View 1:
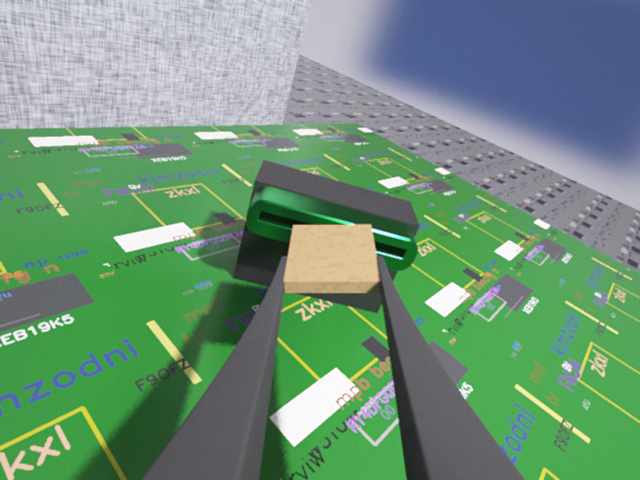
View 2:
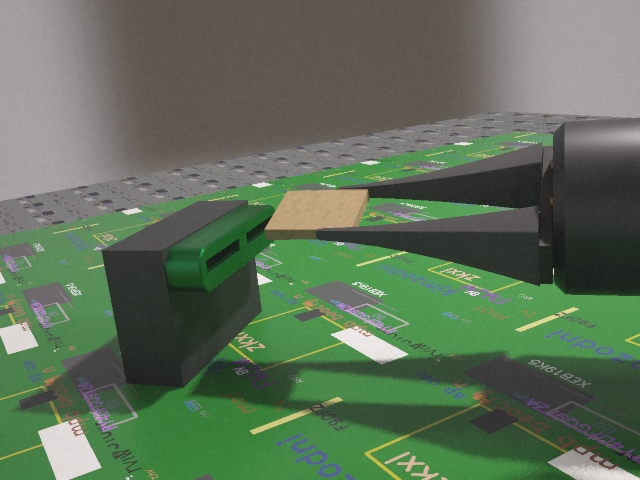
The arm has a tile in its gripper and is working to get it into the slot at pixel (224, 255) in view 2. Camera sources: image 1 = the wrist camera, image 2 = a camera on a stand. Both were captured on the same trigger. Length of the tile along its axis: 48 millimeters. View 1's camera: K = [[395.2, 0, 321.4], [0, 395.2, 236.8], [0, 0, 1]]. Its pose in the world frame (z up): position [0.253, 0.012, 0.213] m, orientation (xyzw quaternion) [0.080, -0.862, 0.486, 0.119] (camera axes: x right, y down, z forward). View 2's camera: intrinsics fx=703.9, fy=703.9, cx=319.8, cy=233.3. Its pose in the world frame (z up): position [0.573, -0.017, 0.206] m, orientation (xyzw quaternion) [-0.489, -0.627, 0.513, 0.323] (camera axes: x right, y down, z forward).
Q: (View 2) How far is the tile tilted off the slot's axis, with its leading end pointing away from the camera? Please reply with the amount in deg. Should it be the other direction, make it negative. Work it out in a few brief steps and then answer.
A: If it were straight, the tile would be seen about 67° from end-on
It's seen about 67° from end-on
Its rear end leans 67 - 67 = 0°
So: 0

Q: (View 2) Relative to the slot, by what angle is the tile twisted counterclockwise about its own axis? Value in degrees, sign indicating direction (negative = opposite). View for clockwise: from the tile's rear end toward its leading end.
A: 17

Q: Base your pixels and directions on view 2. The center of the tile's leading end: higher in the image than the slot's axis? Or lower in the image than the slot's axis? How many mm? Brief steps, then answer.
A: Leading end at (277, 214), slot at (224, 255)
Gap along the axis ≈ 26.1 mm
Pushed straight in, it lands at (234, 215)
Its miss has a component of 40.2 px up in the image
Scale that way ≈ 1.79 px/mm
Offset = 40.2 / 1.79 = 22.5 mm
So: 22.5 mm higher

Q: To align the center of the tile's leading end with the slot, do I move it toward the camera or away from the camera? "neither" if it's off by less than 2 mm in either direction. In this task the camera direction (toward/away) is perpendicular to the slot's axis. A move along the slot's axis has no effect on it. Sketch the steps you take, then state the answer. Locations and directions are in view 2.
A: View 2: leading end at (277, 214), slot at (224, 255)
View 1: leading end at (332, 230), slot at (292, 224)
Let g be the gap along the axis, d the offset away from view 2's camera, and s the offset downward in view 2
s ≈ -22.5 mm
In view 2 it looks 29.1 mm out along the axis: 0.89 g + 0.45 d + 0.01 s = 29.1
In view 1 it looks 21.0 mm across the axis (right is positive): 0.93 d - 0.37 s = 21.0
Solving: g = 26.1 mm, d = 13.6 mm
So: toward
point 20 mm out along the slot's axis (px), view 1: (289, 242)
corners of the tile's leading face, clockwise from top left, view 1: (293, 224), (371, 224), (370, 235), (293, 235)
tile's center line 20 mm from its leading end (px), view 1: (332, 250)
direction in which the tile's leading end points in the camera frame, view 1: [0.02, -0.51, 0.86]
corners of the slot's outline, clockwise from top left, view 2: (206, 261), (238, 238), (240, 250), (208, 273)
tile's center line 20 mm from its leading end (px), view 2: (311, 214)
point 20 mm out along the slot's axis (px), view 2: (257, 255)
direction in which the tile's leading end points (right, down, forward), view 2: [-0.94, 0.01, 0.33]
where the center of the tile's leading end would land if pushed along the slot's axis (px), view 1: (332, 207)

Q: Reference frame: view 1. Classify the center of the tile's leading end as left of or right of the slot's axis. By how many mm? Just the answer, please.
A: 22.4 mm right

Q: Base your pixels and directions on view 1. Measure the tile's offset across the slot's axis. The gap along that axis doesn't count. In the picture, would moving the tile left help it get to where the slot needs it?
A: Yes
